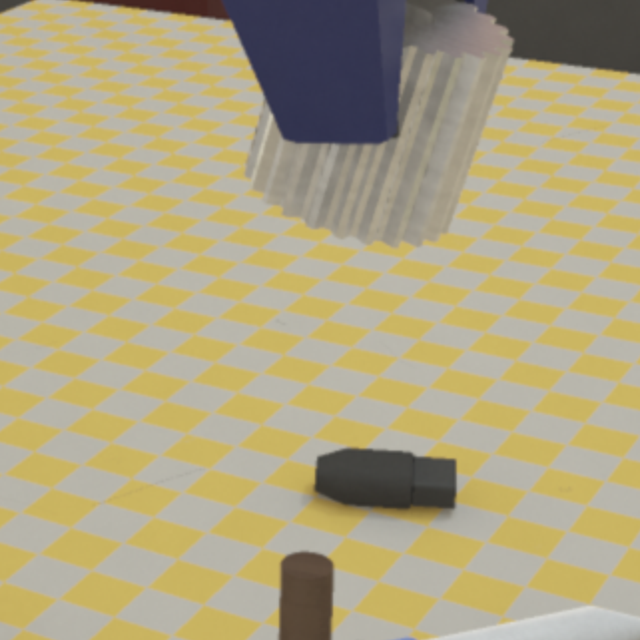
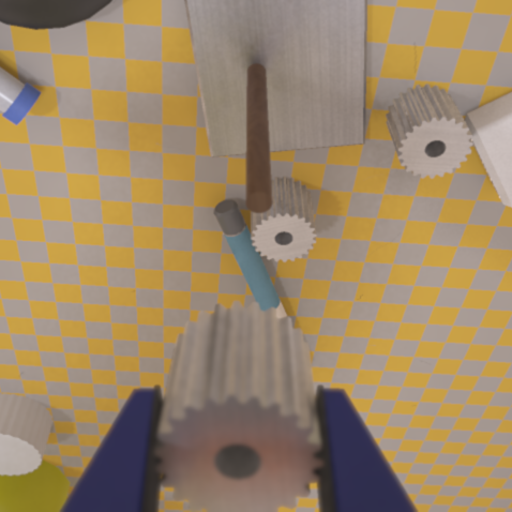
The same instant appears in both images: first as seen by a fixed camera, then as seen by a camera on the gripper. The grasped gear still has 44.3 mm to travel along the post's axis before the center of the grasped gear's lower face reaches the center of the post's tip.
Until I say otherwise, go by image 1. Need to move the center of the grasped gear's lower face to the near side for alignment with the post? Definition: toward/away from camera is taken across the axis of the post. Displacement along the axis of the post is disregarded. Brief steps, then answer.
Image 1: leading end at (346, 195), post at (307, 565)
Image 2: leading end at (241, 358), post at (259, 202)
Let g be the gap along the axis, d the offset away from image 1's camera, and s the offset to the right in image 1
s ≈ 2.8 mm
In image 1 it looks 39.7 mm out along the axis: 0.86 g + 0.5 d = 39.7
In image 2 it looks -3.5 mm across the axis (right is positive): -0.95 d - 0.3 s = -3.5
Solving: g = 44.5 mm, d = 2.8 mm
Answer: Yes
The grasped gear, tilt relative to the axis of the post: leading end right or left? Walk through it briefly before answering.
Leading end at (346, 195)
10 mm back along its center line: (373, 112)
If it were straight, that would be at (350, 107)
The difference has a component of 23.1 px right
At about 9.56 px/mm, that's 23.1 / 9.56 = 2.4 mm
Its back end leans asin(2.4 / 10) = 14° that way, so its leading end points left
Answer: Left
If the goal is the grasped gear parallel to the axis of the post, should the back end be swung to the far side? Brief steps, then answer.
If it were straight, the grasped gear would be seen about 71° from end-on
It's seen about 67° from end-on
Its back end leans 71 - 67 = 4° to the near side, so its leading end points to the far side
Answer: Yes
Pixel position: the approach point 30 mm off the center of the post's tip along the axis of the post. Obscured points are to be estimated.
(315, 326)
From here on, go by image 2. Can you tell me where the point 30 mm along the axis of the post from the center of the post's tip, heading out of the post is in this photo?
(261, 301)
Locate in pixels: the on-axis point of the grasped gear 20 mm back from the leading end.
(238, 453)
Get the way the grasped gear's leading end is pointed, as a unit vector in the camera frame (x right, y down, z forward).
[0.03, -0.39, 0.92]
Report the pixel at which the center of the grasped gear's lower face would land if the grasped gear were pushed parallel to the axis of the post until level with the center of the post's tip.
(243, 196)
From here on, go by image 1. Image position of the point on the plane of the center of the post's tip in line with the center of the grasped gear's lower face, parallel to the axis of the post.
(332, 554)
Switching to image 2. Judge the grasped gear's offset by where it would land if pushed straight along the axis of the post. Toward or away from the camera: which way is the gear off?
Toward the camera
